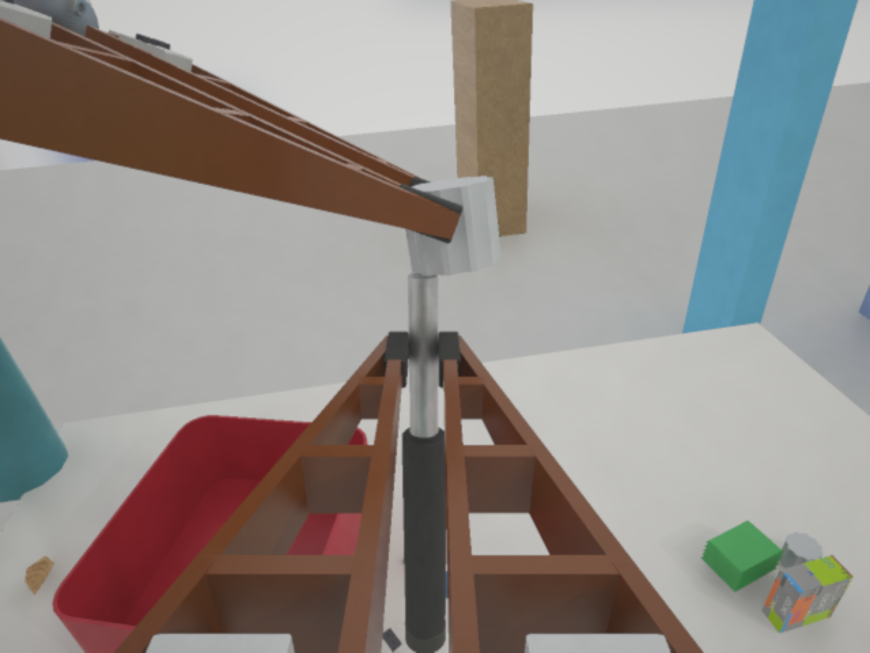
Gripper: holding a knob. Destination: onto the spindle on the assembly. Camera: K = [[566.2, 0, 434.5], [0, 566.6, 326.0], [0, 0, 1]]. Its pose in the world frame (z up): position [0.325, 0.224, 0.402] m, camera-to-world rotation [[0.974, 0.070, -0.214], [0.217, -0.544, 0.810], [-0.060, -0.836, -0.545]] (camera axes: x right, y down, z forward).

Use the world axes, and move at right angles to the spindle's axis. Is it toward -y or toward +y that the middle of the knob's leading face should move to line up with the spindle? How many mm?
1.5 mm -y
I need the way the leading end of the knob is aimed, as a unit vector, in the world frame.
[0.13, -0.21, -0.97]
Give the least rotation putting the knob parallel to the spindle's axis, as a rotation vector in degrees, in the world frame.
[-3, 7, -2]
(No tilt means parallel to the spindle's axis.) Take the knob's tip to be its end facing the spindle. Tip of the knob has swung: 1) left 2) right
2
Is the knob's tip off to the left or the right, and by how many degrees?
The right, 8°
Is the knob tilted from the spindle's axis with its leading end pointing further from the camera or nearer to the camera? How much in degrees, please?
1 degree further
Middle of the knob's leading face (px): (456, 263)
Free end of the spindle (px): (423, 271)
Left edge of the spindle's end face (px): (411, 271)
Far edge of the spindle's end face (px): (423, 269)
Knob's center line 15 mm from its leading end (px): (448, 207)
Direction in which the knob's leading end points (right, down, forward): [0.14, 0.93, 0.33]
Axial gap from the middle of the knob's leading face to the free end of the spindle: 2.4 mm
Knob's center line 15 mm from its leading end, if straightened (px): (456, 206)
